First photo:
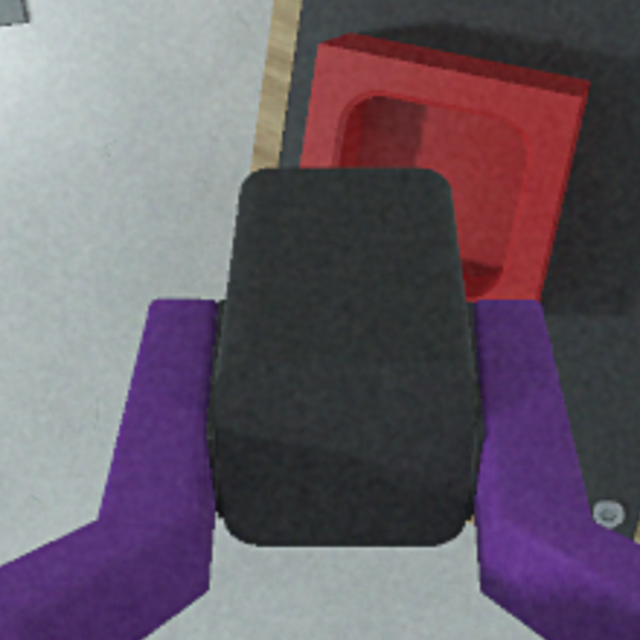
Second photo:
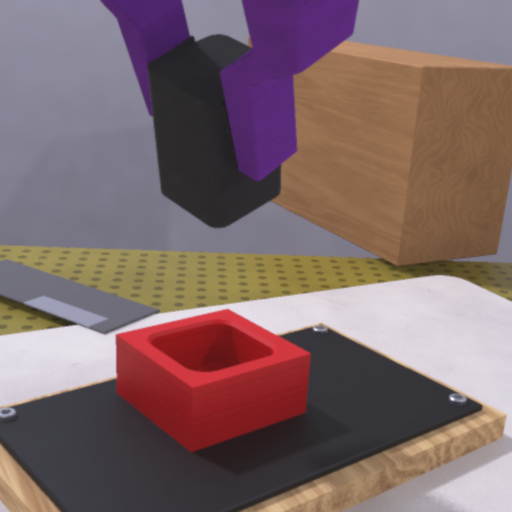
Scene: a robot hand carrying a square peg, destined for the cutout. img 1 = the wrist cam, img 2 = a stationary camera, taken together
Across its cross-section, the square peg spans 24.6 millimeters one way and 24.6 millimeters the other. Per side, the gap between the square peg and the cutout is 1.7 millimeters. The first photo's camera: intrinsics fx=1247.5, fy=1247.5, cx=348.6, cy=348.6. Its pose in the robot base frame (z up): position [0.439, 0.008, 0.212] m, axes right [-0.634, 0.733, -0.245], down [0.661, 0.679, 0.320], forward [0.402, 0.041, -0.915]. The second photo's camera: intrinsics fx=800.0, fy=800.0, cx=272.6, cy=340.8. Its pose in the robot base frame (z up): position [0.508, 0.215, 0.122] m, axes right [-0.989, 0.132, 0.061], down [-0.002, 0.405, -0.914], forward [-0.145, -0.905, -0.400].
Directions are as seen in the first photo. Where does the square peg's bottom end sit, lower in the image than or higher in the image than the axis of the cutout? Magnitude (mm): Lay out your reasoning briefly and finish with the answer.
Leading end at (345, 257), cutout at (422, 200)
Gap along the axis ≈ 43.3 mm
Pushed straight in, it lands at (416, 184)
Its miss has a component of 15.2 px toward the top of the picture
Scale that way ≈ 6.52 px/mm
Offset = 15.2 / 6.52 = 2.3 mm
Final answer: Higher, 2.3 mm
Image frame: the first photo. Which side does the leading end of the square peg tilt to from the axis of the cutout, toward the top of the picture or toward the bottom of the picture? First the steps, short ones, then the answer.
Leading end at (345, 257)
30 mm back along its center line: (345, 426)
If it were straight, that would be at (269, 335)
The difference has a component of 92.8 px toward the bottom of the picture
At about 9.48 px/mm, that's 92.8 / 9.48 = 9.8 mm
Its tail end leans asin(9.8 / 30) = 19° that way, so its leading end points toward the top of the picture
Final answer: Up
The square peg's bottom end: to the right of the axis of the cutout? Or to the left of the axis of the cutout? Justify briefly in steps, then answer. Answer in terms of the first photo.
Leading end at (345, 257), cutout at (422, 200)
Gap along the axis ≈ 43.3 mm
Pushed straight in, it lands at (416, 184)
Its miss has a component of 6.4 px to the left
Scale that way ≈ 6.51 px/mm
Offset = 6.4 / 6.51 = 1.0 mm
Final answer: Left
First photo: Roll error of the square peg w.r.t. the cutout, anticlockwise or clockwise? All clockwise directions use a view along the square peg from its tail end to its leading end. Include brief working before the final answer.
Across its leading end, its midline runs from (242, 257) to (448, 258)
Matched to the cutout, that would run from (242, 246) to (447, 268)
So it's rolled about 7° anticlockwise
Final answer: Anticlockwise
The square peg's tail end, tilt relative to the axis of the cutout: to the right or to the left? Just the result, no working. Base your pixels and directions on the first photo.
Right
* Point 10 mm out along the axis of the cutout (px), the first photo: (409, 215)
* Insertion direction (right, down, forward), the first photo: [0.25, -0.32, 0.91]
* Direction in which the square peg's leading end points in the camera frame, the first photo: [0.00, -0.62, 0.78]
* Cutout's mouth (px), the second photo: (212, 343)
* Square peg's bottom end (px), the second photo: (220, 190)
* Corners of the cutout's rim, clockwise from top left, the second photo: (143, 336), (223, 318), (281, 350), (198, 373)
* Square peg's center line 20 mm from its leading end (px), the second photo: (218, 123)
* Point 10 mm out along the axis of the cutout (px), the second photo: (213, 310)
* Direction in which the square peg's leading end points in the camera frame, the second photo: [-0.01, 0.68, 0.73]
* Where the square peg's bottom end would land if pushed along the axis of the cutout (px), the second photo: (215, 340)
